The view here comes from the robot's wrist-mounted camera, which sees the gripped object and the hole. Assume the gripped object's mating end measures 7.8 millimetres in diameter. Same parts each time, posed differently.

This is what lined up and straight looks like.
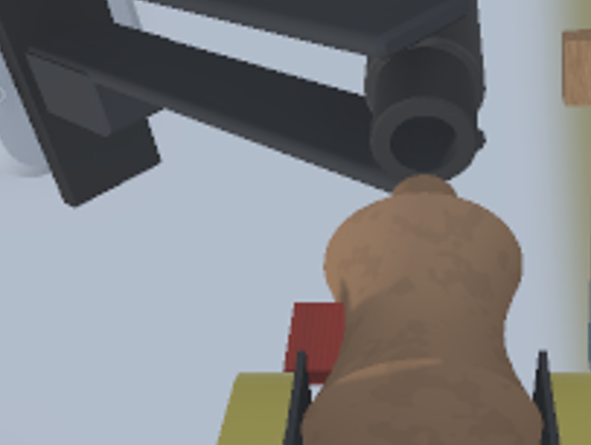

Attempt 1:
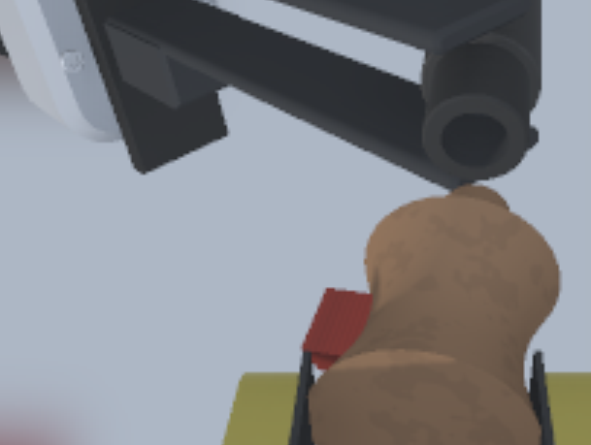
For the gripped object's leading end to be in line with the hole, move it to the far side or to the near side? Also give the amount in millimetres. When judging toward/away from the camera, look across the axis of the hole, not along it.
Near side, 0.9 mm
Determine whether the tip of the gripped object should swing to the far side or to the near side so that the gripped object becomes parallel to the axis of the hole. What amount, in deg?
Near side, 4°
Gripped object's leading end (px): x=476, y=210
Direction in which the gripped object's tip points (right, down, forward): [0.16, -0.58, 0.80]
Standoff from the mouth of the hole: 12.0 mm

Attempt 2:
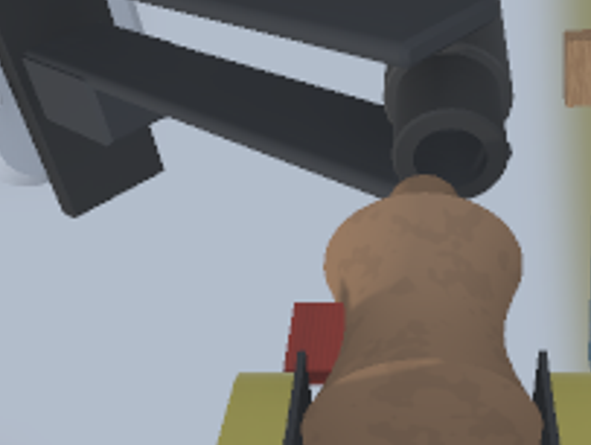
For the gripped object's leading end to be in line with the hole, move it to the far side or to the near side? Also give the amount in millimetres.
Near side, 3.2 mm
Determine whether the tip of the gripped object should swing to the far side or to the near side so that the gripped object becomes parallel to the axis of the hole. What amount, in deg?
0°
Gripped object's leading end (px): x=424, y=200
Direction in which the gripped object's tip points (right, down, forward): [-0.03, -0.63, 0.78]
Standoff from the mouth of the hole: 3.5 mm
